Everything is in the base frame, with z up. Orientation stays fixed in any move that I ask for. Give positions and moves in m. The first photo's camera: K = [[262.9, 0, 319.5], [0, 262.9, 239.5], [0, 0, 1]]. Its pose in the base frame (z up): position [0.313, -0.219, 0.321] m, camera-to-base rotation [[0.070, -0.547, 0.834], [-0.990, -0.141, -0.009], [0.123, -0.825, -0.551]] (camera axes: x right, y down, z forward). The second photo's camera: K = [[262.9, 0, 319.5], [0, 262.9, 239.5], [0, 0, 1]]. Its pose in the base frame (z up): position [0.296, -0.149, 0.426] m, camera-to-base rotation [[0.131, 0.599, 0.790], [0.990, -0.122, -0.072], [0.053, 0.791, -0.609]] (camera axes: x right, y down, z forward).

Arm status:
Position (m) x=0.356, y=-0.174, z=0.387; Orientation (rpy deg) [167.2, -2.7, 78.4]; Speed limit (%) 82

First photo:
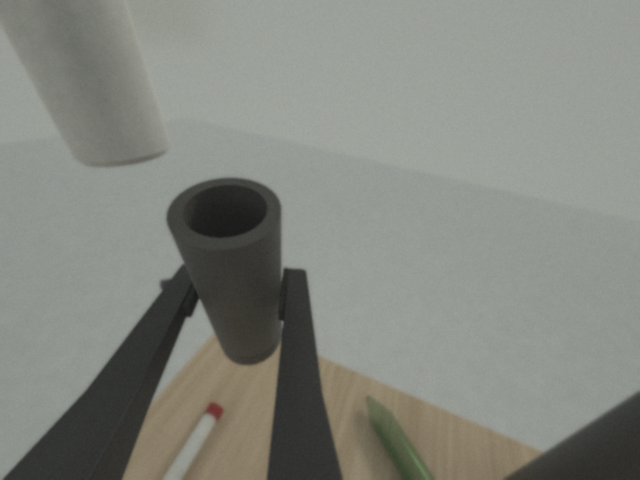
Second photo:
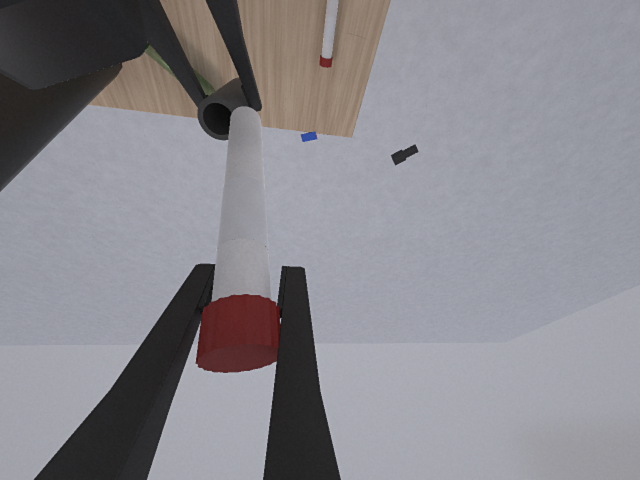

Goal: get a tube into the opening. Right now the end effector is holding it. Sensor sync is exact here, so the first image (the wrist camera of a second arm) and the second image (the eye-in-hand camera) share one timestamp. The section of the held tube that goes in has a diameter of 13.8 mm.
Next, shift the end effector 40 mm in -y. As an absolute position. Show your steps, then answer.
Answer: Now at x=0.356, y=-0.174, z=0.387
Move by x=0.000, y=-0.040, z=0.000
x: 0.356 + 0.000 = 0.356
y: -0.174 - 0.040 = -0.214
z: 0.387 + 0.000 = 0.387
Answer: x=0.356, y=-0.214, z=0.387
